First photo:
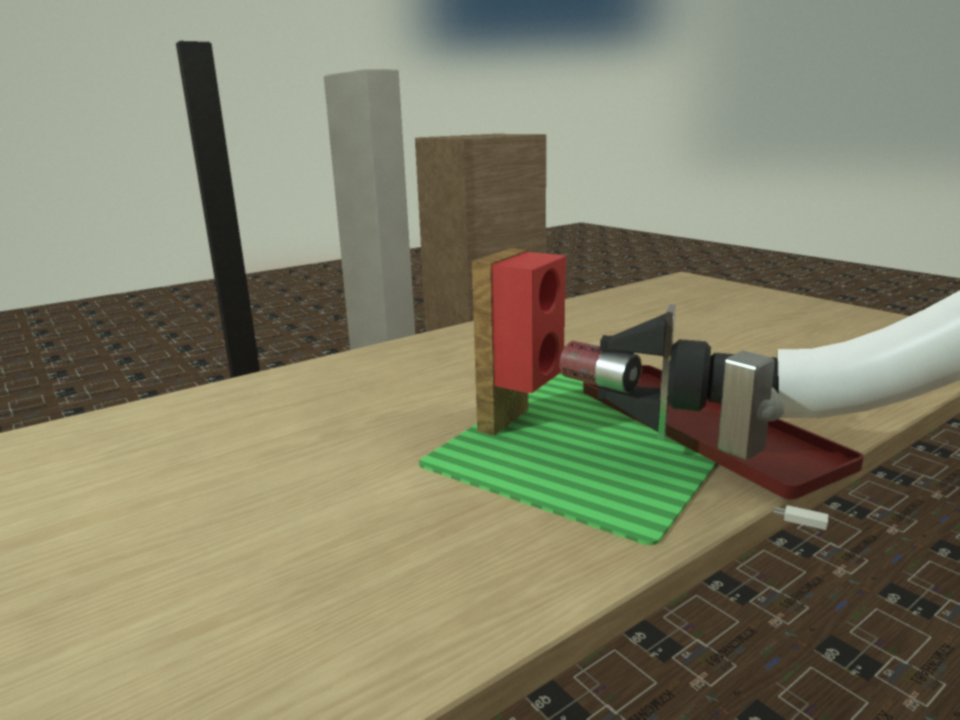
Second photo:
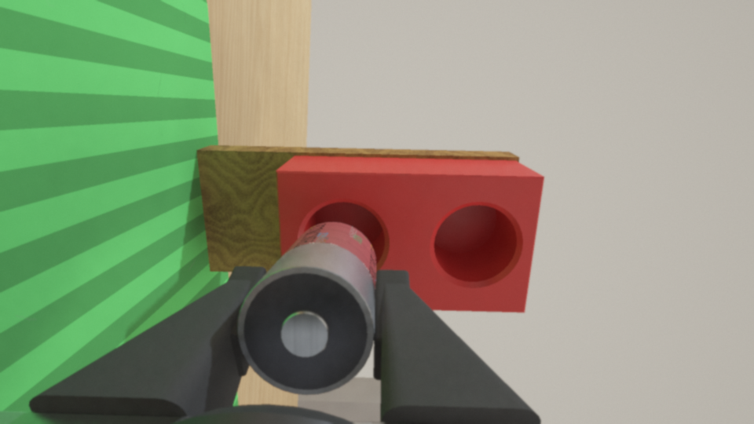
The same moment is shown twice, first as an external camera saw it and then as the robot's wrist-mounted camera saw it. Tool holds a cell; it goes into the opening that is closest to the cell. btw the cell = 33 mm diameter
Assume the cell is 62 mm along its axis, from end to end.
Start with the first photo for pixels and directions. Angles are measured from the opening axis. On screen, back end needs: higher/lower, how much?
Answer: Higher, 3°

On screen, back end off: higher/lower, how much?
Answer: Lower, 3°

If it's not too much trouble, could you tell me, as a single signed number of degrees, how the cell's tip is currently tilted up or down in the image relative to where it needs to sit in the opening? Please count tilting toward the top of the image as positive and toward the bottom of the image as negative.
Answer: +3°

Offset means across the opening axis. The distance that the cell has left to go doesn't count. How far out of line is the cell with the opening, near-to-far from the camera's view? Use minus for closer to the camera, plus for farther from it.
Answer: +2 mm

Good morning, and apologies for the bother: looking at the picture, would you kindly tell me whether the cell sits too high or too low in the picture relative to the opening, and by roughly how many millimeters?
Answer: Too low, by 2 mm

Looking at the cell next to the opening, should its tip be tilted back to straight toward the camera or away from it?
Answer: Its tip should be tilted back toward the camera.

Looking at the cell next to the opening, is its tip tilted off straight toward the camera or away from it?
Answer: Its tip is tilted off away from the camera.
